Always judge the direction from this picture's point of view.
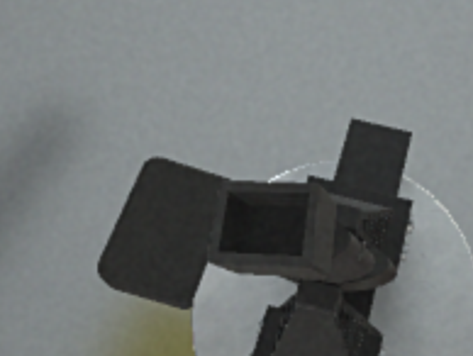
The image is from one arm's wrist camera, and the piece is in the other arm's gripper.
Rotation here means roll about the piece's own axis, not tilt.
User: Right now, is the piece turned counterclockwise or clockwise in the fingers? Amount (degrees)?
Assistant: Counterclockwise, 9°
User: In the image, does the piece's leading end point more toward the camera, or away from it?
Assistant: Toward
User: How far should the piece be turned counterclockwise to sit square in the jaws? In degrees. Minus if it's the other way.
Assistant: -9
